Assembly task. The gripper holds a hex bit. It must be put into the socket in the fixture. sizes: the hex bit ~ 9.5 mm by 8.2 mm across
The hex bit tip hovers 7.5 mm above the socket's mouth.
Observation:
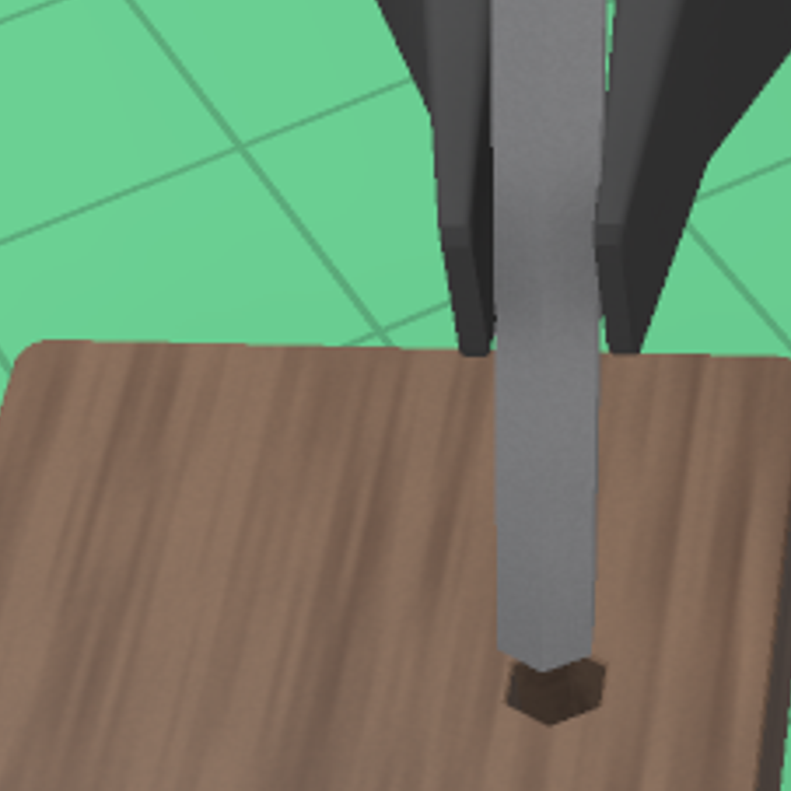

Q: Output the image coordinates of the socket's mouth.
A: (556, 683)
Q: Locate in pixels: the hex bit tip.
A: (546, 636)
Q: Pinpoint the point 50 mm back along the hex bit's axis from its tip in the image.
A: (548, 211)
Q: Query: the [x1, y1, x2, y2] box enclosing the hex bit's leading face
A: [504, 604, 587, 669]
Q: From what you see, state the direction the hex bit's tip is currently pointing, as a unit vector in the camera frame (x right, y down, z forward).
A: [-0.08, 0.64, 0.77]
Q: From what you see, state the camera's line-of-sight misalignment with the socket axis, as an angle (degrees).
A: 42°
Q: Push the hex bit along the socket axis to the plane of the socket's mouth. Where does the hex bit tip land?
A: (555, 692)
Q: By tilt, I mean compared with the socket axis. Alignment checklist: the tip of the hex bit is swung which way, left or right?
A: left
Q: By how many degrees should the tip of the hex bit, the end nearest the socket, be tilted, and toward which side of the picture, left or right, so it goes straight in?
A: 6° to the right
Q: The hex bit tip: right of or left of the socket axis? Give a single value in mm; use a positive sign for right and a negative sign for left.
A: -0.2
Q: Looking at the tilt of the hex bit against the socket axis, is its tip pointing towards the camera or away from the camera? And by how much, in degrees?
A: Away, 1°
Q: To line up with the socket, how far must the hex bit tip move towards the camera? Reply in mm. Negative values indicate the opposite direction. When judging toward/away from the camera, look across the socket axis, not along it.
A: -1.0
